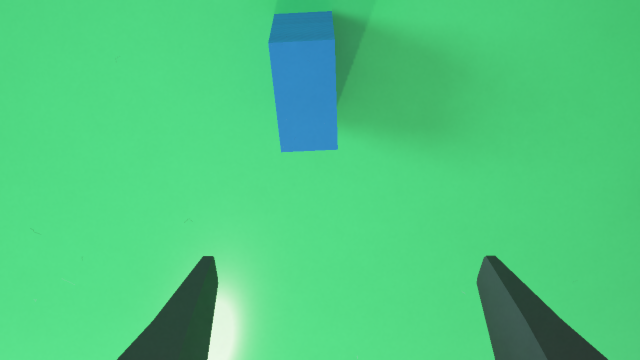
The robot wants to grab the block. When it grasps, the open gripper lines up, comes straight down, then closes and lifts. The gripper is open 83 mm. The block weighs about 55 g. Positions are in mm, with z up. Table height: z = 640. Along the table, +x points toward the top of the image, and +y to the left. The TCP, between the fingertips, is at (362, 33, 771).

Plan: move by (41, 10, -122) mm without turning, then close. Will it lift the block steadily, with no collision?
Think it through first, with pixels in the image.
Open fingertips: (227, 11) and (403, 13)
Their height above the table: 9 mm
Way in: clear.
The fingers overlap it by 30 mm from their tips.
Width at the pads: 28 mm
Once gripped, the pads press on it head-on.
Weight: about 55 g
Center of mass: (306, 82), 28 mm horizontally from the middle of where it's gripped
The pads can hold that.
Answer: Yes.

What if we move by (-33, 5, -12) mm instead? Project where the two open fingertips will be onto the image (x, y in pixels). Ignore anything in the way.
(218, 303) and (438, 303)

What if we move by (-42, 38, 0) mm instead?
(126, 346) and (353, 345)

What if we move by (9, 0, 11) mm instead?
(205, 274) and (498, 274)

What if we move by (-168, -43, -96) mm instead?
(333, 326) and (451, 326)

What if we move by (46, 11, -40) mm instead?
(184, 76) and (440, 78)

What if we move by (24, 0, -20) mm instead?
(216, 168) and (478, 169)
